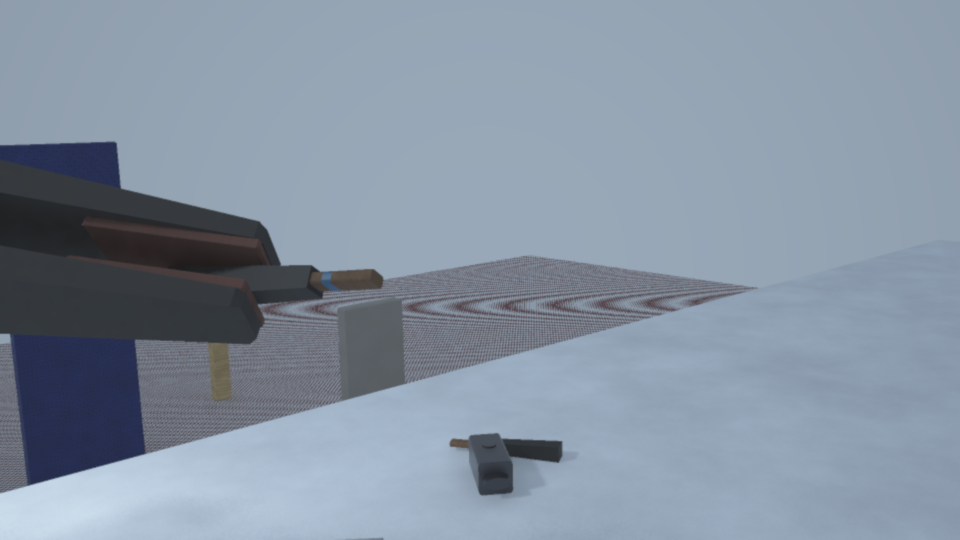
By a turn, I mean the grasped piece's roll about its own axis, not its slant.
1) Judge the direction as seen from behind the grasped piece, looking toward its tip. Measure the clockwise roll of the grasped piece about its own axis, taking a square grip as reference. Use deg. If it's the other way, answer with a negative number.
+7.4
